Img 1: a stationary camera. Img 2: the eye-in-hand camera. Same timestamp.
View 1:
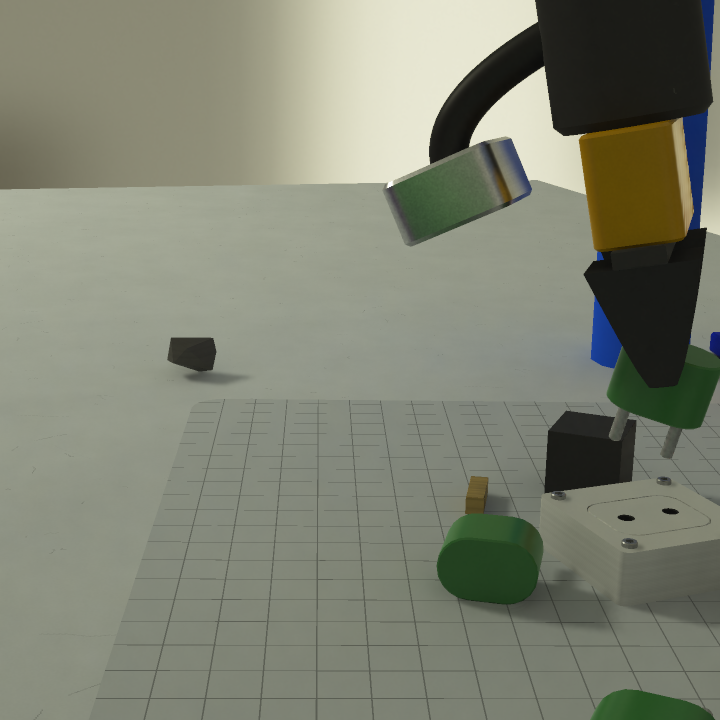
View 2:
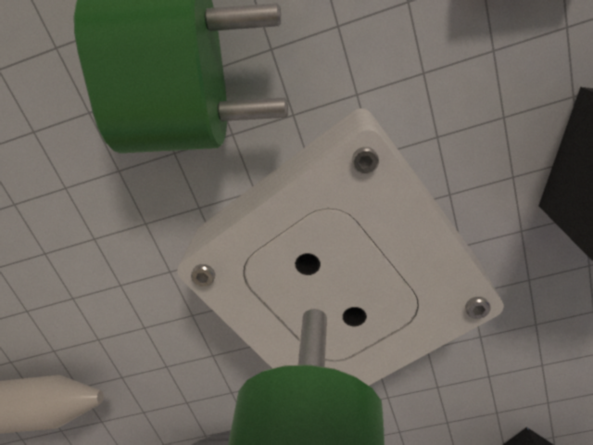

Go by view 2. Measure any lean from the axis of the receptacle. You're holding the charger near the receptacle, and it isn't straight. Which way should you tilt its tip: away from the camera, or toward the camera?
away

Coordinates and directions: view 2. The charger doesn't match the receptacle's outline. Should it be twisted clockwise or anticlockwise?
anticlockwise

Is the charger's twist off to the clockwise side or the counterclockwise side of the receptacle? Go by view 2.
clockwise

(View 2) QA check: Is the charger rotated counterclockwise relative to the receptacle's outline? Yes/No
No

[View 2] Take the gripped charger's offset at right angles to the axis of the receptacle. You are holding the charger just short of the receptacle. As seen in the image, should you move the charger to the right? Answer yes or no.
Yes

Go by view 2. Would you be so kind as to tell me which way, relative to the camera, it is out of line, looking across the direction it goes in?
Toward the camera

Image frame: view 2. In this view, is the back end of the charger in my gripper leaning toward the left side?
Yes

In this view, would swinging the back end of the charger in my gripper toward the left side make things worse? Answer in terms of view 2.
Yes

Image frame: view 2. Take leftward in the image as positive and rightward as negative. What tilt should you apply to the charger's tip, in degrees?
3°
